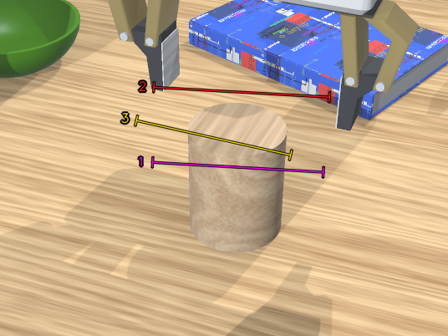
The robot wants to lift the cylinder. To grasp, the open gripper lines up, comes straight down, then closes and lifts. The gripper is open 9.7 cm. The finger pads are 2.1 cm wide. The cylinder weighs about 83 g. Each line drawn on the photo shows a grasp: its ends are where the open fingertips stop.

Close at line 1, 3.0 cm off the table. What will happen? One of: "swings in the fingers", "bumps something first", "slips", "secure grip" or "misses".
secure grip
